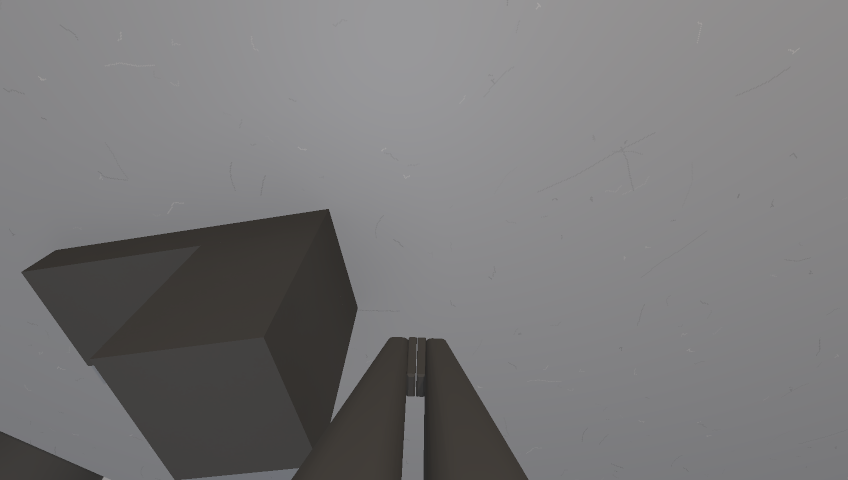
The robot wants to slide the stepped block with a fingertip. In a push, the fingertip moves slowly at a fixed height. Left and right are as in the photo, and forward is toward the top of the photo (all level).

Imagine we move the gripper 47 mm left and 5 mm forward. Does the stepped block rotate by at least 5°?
Yes.

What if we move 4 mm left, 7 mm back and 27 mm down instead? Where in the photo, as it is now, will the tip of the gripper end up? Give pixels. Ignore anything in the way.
(407, 308)

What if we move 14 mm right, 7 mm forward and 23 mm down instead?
(464, 278)

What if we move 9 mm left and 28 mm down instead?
(391, 288)
